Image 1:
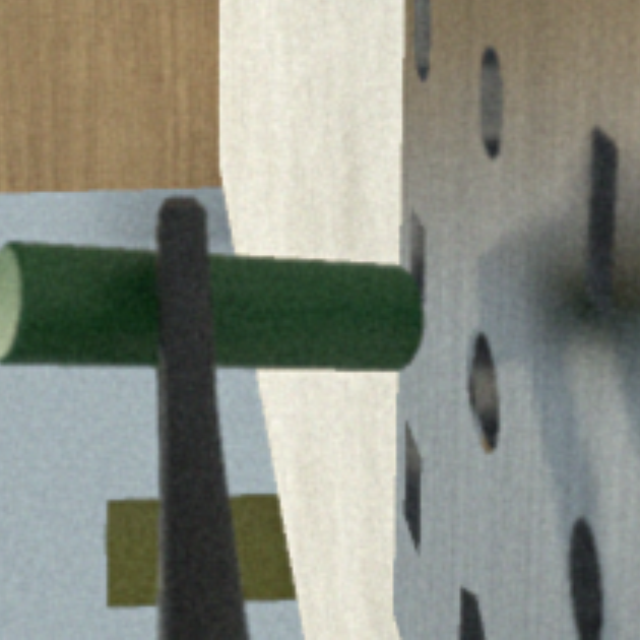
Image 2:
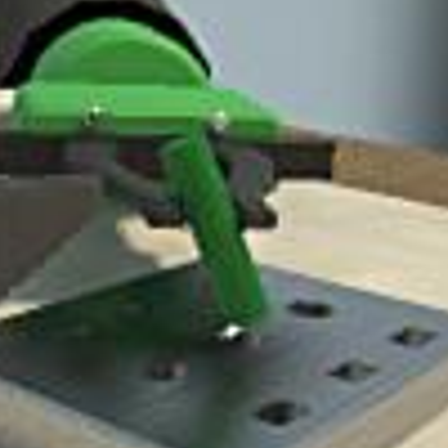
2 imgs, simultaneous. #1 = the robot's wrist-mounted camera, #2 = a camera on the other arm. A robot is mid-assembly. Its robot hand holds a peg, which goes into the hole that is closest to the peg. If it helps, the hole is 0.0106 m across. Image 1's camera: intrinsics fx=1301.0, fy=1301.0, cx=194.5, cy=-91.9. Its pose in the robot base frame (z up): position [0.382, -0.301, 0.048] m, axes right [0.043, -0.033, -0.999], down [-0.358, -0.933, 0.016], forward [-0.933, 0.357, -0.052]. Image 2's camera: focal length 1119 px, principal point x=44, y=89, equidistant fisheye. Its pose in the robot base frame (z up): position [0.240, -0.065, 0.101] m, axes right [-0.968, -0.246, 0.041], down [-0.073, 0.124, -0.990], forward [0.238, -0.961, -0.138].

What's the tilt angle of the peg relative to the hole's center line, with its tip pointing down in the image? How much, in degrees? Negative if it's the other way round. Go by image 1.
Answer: 3
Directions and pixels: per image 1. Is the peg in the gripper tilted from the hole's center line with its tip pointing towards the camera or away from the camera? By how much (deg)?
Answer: 25 deg away
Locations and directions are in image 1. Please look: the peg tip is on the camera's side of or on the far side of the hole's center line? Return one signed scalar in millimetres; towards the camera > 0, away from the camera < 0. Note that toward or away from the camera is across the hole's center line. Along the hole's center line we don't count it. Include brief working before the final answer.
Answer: Image 1: tip at x=396, y=317, hole at x=482, y=389
Image 2: tip at x=250, y=317, hole at x=244, y=338
Let g be the gap along the axis, d the offset away from image 1's camera, and s the offset downward in image 1
s ≈ -6.9 mm
In image 1 it looks 7.5 mm out along the axis: 0.97 g + 0.25 d + 0.01 s = 7.5
In image 2 it looks 0.8 mm across the axis (right is positive): 1.0 d + 0.08 s = 0.8
Solving: g = 7.5 mm, d = 1.4 mm
=> -1.4
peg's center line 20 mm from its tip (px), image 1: x=217, y=310
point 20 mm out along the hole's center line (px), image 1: x=274, y=397
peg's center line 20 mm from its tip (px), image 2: x=216, y=233
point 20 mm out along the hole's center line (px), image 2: x=252, y=252
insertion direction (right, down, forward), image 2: [-0.04, 0.99, 0.14]
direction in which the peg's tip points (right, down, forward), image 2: [0.38, 0.92, 0.05]
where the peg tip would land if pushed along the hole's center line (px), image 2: x=247, y=349
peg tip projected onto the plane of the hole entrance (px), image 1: x=471, y=315
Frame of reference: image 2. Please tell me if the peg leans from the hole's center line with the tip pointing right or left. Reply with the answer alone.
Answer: right
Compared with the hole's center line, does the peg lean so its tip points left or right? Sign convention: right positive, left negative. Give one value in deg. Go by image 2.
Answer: 25
